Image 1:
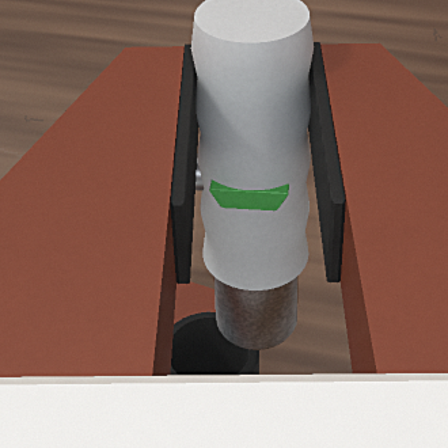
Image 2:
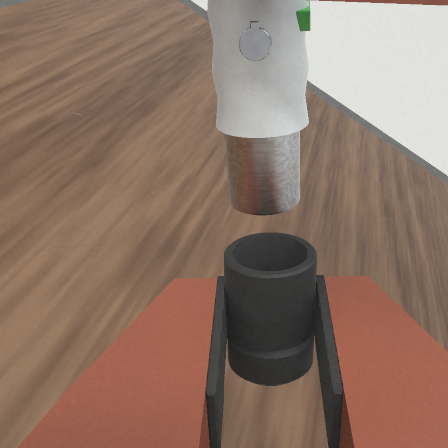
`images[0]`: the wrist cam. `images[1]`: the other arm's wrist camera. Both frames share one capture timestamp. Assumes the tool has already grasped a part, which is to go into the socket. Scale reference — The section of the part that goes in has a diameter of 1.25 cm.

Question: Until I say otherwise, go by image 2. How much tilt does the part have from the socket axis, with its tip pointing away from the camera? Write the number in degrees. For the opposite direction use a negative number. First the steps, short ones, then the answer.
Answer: If it were straight, the part would be seen about 66° from end-on
It's seen about 66° from end-on
Its back end leans 66 - 66 = 0°
Final answer: 0
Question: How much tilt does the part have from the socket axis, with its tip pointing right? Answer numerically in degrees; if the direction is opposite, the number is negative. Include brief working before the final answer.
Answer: Tip at (265, 200)
30 mm back along its center line: (258, 17)
If it were straight, that would be at (263, 16)
The difference has a component of 5.0 px left
At about 6.62 px/mm, that's 5.0 / 6.62 = 0.8 mm
Its back end leans asin(0.8 / 30) = 2° that way, so its tip points right
Final answer: 2
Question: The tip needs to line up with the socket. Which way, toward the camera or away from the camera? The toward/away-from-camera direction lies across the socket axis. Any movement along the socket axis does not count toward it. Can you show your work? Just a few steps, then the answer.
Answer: Image 2: tip at (265, 200), socket at (270, 252)
Image 1: tip at (256, 319), socket at (208, 349)
Let g be the gap along the axis, d the offset away from image 2's camera, and s the offset to the right in image 2
s ≈ -0.9 mm
In image 2 it looks 9.2 mm out along the axis: 0.88 g + 0.47 d = 9.2
In image 1 it looks 7.6 mm across the axis (right is positive): 0.99 d - 0.13 s = 7.6
Solving: g = 6.4 mm, d = 7.6 mm
Final answer: toward
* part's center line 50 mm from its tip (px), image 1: (252, 34)
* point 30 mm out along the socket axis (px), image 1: (201, 204)
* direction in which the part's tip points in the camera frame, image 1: [0.03, 0.86, 0.50]
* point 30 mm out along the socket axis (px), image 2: (269, 71)
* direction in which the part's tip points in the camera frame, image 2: [0.04, 0.85, 0.52]
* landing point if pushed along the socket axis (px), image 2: (265, 232)
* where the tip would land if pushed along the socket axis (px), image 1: (256, 347)
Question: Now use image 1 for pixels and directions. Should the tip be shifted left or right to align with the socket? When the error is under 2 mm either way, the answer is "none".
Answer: left
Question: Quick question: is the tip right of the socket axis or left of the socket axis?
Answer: right
